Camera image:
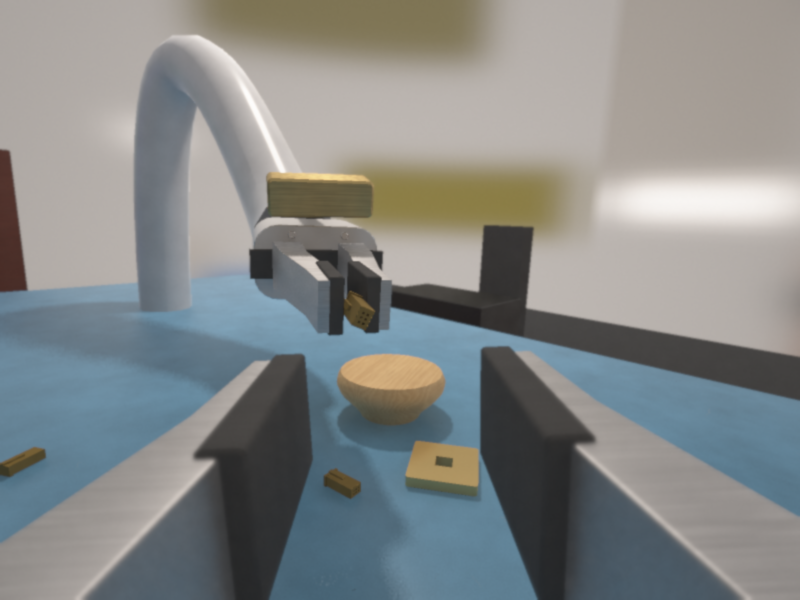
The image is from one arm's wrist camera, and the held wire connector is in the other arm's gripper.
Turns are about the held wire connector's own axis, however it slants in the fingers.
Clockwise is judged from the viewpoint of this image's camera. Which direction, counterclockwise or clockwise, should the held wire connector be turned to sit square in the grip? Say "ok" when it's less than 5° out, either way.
counterclockwise
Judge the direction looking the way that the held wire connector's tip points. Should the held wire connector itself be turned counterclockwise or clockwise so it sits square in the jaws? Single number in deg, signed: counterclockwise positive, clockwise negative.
-25.2
